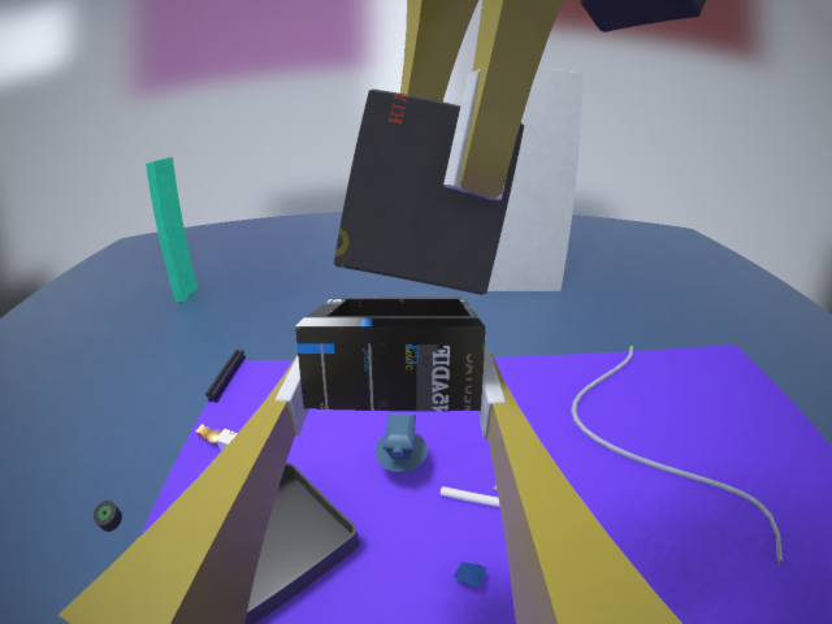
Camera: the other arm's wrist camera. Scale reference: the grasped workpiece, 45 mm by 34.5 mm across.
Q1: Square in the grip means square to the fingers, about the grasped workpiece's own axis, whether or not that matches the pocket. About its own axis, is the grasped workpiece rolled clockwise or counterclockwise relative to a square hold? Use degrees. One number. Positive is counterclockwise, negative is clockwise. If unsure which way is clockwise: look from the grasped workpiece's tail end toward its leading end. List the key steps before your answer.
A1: Across its leading end, its midline runs from (345, 259) to (472, 284)
Square in the fingers, that would run from (346, 264) to (463, 279)
So it's rolled about 23° clockwise
Answer: -23

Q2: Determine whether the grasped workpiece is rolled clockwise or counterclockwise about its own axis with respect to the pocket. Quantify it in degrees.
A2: 3° counterclockwise

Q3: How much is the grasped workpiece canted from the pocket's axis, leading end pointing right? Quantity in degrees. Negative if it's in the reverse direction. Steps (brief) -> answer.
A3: Leading end at (409, 271)
50 mm back along its center line: (441, 124)
If it were straight, that would be at (409, 124)
The difference has a component of 30.8 px right
At about 3.07 px/mm, that's 30.8 / 3.07 = 10.0 mm
Its tail end leans asin(10.0 / 50) = 12° that way, so its leading end points left
Answer: -12

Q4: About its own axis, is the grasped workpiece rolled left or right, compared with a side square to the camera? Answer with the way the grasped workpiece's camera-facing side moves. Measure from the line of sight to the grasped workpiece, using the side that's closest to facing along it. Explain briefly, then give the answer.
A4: Across its leading end, its midline runs from (345, 259) to (472, 284)
Square to the camera, that would run from (346, 259) to (472, 285)
So it's rolled about 2° right
Answer: right

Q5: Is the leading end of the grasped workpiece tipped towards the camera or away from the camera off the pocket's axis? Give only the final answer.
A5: away
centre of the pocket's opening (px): (400, 306)
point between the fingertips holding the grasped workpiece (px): (432, 190)
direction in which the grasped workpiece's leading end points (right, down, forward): [-0.20, 0.94, 0.29]
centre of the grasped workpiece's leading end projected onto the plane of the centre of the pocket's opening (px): (409, 313)
